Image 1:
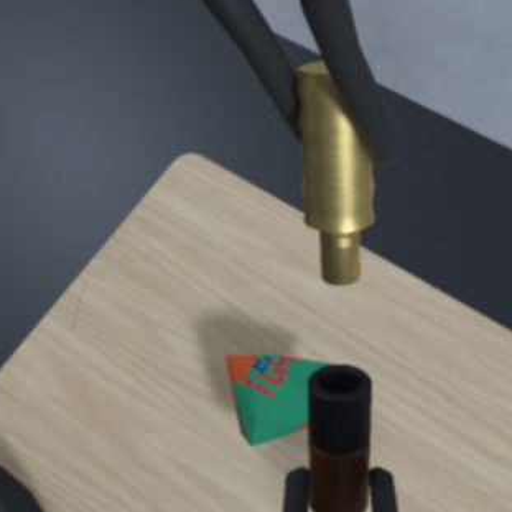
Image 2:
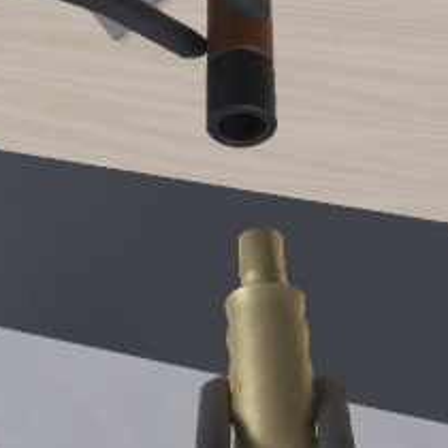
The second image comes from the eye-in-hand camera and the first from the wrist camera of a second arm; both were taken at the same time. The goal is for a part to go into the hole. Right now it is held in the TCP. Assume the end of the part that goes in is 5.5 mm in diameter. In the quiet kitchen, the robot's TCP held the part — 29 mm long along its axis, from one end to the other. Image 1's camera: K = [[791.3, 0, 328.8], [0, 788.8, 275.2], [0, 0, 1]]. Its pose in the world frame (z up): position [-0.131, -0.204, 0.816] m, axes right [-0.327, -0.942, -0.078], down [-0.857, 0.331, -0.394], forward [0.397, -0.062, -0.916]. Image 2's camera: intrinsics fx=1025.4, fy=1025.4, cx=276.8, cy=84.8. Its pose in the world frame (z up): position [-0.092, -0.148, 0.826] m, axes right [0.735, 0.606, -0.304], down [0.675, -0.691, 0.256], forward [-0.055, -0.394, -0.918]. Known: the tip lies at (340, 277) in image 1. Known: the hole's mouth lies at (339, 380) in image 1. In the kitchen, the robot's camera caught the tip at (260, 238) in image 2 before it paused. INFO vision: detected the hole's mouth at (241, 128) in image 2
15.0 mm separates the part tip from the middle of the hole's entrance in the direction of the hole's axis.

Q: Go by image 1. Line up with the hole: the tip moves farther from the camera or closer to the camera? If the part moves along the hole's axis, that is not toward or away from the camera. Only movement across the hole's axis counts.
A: closer
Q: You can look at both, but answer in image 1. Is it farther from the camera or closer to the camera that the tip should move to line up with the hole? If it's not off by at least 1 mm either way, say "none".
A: closer
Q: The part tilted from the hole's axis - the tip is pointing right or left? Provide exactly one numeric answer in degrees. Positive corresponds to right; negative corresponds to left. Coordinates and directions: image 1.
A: +2
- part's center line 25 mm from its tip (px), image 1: (335, 100)
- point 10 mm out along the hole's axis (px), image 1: (340, 320)
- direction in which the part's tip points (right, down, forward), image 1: [0.03, 0.90, 0.43]
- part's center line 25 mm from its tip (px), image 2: (275, 436)
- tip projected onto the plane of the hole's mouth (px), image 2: (257, 140)
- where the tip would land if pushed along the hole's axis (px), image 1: (339, 367)
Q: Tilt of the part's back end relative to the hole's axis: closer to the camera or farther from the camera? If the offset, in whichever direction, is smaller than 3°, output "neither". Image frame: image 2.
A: neither
